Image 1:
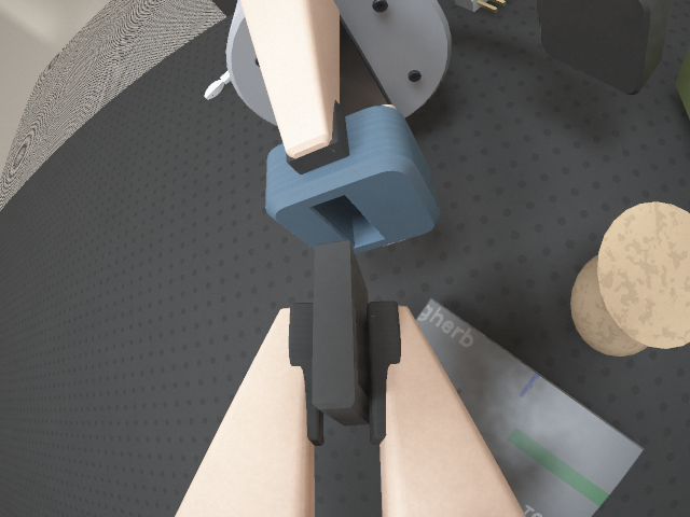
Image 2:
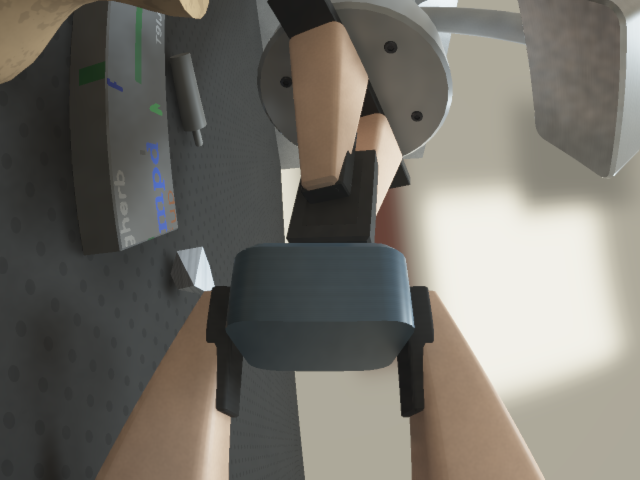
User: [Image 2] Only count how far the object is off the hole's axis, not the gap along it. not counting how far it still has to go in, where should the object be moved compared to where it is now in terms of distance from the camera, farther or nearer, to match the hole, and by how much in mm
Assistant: nearer, 1.9 mm

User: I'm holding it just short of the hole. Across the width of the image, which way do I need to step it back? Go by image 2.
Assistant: To the left.

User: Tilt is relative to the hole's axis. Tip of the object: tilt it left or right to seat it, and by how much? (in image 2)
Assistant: Right by 8°

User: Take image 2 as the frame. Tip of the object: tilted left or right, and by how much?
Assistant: Left by 8°

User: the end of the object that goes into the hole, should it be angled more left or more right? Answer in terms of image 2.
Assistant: right
